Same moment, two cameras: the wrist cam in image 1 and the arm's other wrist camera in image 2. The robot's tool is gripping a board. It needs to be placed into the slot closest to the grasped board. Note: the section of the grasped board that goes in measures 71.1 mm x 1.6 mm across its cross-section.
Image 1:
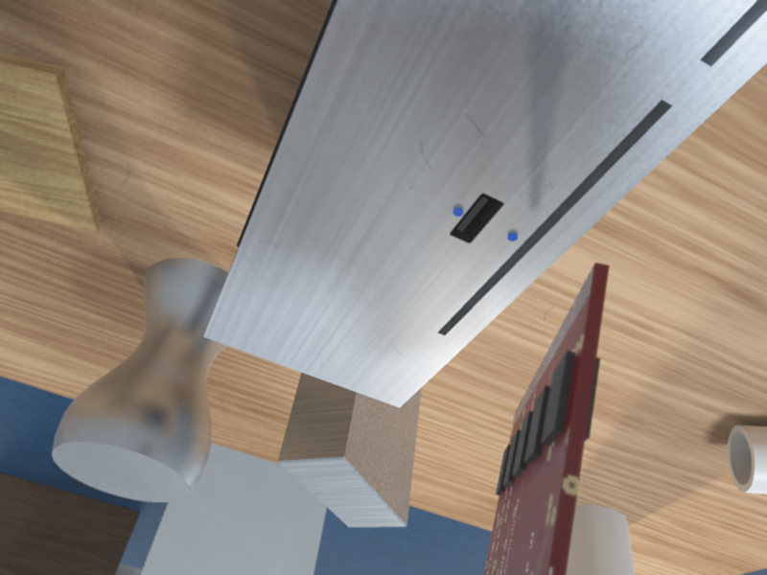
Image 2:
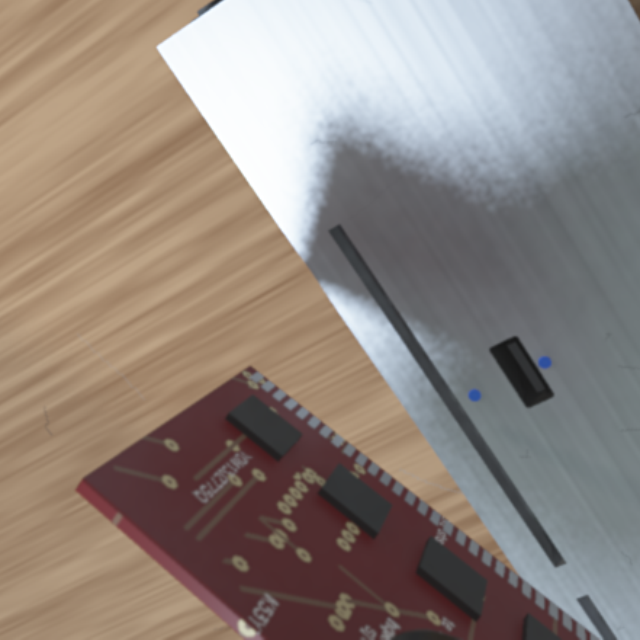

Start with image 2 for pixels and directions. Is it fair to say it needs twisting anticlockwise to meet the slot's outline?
No
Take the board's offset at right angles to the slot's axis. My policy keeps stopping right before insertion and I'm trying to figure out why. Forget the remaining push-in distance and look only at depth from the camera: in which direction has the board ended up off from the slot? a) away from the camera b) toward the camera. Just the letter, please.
a
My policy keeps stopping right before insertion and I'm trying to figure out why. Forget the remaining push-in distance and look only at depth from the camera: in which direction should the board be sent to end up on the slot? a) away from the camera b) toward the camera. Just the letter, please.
b
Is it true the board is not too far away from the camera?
No
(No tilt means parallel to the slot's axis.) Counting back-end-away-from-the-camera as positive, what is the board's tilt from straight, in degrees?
-17 degrees
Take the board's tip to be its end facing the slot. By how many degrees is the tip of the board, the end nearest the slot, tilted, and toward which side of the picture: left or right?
8° to the right
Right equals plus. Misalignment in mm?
-0.9 mm
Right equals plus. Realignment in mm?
0.9 mm
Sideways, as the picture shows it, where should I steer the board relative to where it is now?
Further right
